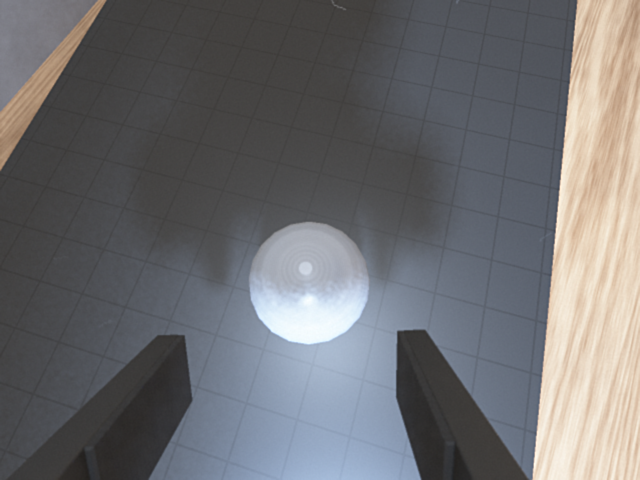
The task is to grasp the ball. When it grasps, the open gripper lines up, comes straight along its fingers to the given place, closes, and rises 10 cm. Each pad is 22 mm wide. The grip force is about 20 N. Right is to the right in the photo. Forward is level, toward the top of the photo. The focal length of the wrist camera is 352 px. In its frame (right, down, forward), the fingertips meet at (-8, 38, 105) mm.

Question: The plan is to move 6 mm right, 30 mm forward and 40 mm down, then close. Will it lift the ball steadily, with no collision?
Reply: Yes.
